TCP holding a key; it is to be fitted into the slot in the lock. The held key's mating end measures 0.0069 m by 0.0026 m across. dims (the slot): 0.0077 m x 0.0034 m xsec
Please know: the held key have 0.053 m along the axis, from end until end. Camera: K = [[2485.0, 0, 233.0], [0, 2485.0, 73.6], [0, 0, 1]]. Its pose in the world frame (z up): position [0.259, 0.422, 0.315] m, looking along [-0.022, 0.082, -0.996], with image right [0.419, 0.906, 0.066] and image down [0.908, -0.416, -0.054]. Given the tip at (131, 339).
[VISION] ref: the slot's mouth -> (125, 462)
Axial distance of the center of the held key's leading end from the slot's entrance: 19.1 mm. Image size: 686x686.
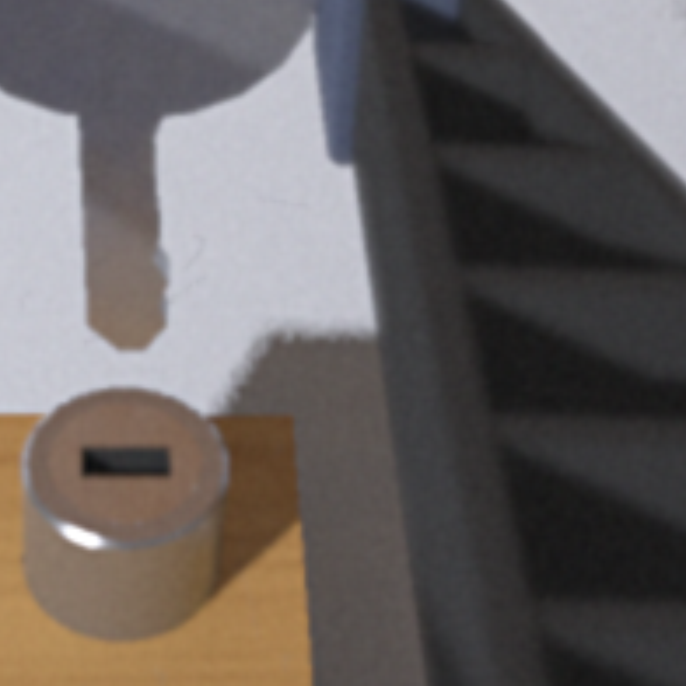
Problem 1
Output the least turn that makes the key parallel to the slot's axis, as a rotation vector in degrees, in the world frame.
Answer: [-2, 1, -2]
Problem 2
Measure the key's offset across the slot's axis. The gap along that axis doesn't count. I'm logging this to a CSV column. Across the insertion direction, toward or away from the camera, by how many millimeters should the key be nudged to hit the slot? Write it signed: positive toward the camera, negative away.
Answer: -3
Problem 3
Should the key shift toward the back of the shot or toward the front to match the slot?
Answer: Toward the back
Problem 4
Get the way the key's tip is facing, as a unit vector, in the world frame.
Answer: [0.65, -0.26, -0.71]
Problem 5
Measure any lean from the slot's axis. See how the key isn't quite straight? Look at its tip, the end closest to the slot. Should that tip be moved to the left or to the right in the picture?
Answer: Left
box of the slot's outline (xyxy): [79, 446, 171, 478]
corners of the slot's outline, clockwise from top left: (80, 446), (170, 446), (171, 478), (79, 477)
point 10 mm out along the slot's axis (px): (128, 385)
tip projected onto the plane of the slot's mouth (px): (125, 491)
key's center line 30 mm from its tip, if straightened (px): (143, 55)
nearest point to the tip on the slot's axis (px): (131, 310)
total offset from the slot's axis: 3 mm
